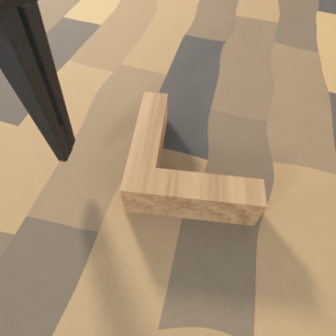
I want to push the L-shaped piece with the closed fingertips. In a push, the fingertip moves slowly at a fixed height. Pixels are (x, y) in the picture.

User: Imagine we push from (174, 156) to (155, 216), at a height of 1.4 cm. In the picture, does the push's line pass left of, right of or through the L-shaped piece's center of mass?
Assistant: Through it

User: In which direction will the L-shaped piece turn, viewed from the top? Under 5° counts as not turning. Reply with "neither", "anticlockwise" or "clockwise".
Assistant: neither
